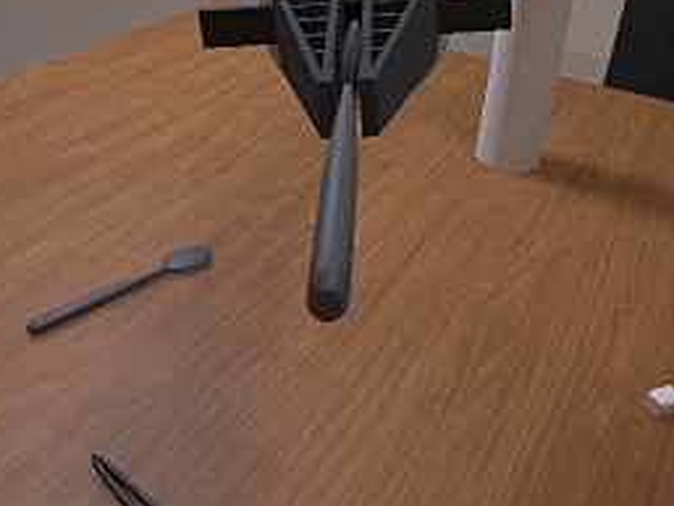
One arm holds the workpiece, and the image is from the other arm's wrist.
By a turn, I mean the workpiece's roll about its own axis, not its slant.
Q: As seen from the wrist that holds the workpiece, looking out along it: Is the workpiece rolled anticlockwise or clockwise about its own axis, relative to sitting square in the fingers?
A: Anticlockwise
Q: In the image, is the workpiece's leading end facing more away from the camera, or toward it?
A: Toward
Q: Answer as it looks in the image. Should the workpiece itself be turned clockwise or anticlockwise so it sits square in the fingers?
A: Anticlockwise
